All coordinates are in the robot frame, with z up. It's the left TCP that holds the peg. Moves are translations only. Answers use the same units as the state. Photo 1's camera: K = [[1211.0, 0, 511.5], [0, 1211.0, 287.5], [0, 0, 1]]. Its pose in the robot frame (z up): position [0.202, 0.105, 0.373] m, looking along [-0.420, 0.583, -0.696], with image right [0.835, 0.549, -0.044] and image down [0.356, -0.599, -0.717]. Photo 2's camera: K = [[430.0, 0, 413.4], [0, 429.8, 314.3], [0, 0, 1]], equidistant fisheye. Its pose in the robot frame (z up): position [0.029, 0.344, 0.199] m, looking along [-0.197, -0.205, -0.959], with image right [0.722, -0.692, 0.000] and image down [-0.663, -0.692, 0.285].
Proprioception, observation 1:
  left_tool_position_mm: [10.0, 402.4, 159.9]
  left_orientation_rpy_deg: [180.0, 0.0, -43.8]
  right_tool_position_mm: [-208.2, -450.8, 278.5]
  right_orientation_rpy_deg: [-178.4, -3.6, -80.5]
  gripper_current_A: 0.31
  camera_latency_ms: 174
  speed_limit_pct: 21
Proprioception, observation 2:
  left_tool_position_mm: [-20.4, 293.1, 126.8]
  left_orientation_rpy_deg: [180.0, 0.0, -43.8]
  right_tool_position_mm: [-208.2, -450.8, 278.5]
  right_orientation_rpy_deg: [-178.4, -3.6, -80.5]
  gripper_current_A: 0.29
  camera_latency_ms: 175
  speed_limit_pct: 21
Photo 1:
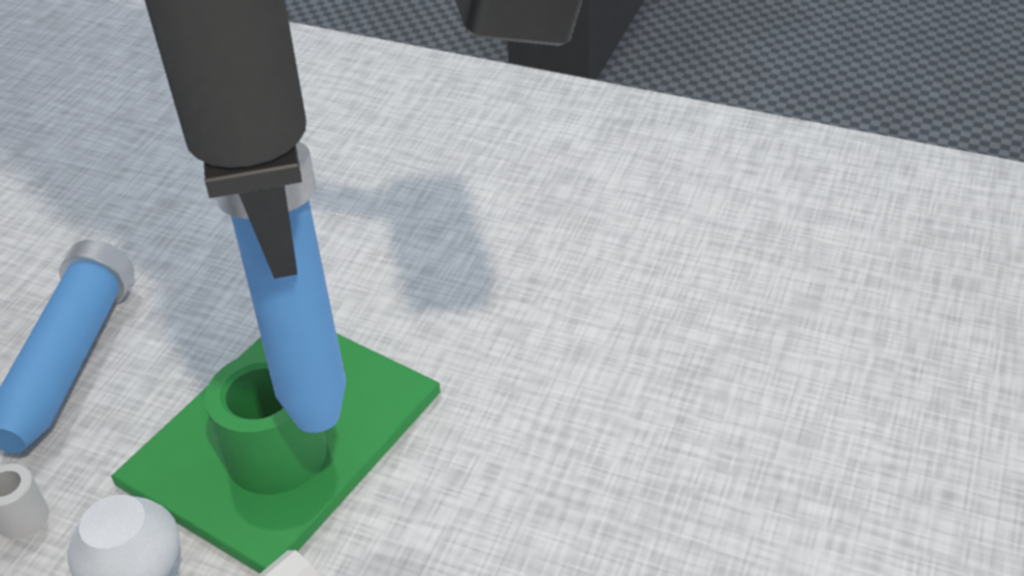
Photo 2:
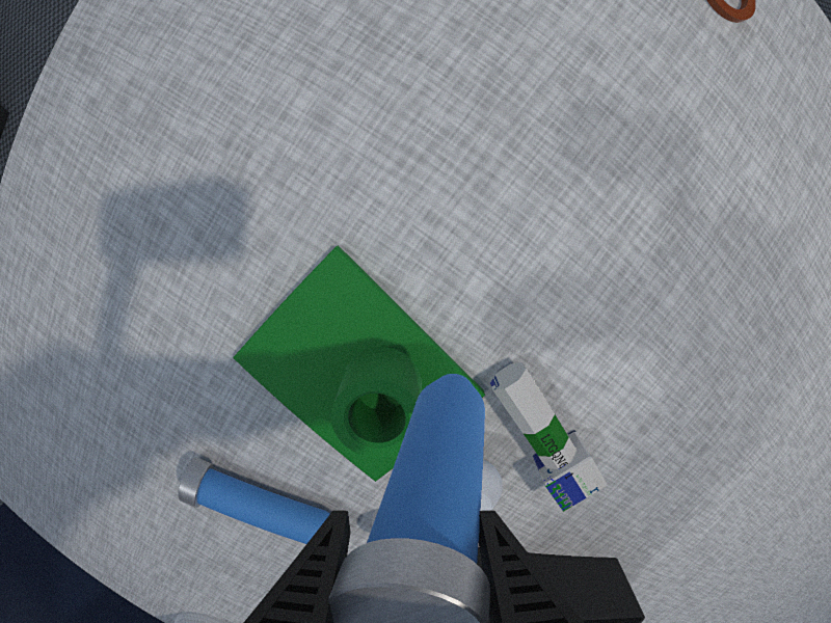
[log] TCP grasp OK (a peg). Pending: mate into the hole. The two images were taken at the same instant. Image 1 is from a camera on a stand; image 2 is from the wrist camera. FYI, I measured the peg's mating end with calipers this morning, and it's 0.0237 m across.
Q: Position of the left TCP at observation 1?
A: [10.0, 402.4, 159.9]

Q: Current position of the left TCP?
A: [-20.4, 293.1, 126.8]
